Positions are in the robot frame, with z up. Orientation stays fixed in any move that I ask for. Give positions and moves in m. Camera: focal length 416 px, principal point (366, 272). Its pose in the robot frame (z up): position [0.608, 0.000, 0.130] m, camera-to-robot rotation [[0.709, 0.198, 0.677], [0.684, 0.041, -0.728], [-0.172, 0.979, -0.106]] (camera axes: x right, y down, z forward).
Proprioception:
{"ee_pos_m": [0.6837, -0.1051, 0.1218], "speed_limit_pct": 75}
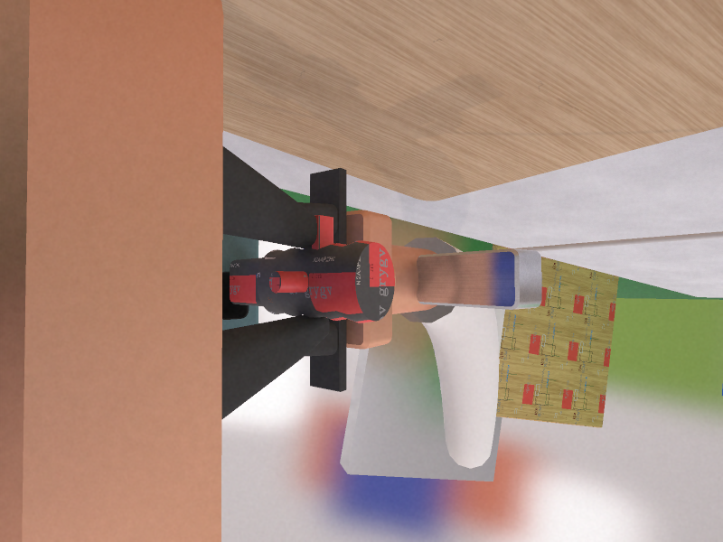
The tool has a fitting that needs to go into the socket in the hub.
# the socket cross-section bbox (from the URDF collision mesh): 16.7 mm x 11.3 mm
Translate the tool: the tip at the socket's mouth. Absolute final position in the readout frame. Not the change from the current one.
[0.6813, -0.1050, 0.1272]
